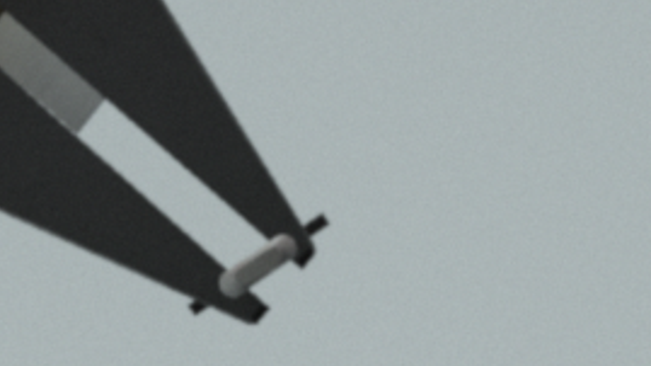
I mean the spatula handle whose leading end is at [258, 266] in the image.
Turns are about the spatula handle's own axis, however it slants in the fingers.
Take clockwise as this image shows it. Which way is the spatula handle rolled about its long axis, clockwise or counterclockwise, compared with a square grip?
Clockwise
